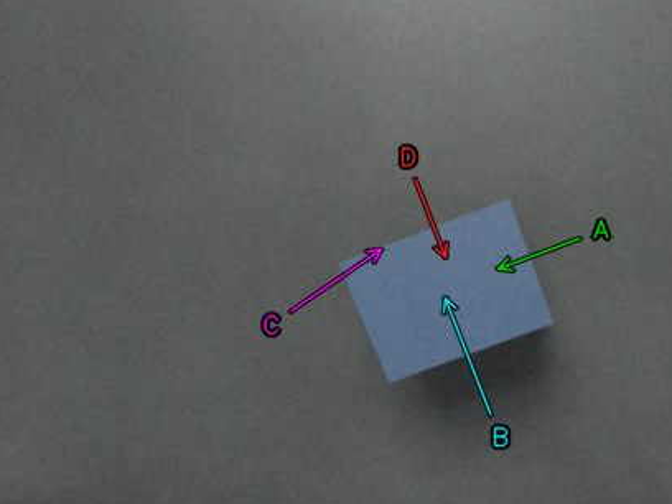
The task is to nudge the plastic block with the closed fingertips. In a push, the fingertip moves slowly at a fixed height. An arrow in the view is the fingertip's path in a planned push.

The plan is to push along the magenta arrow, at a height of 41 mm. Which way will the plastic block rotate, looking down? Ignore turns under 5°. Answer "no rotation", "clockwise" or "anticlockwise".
clockwise
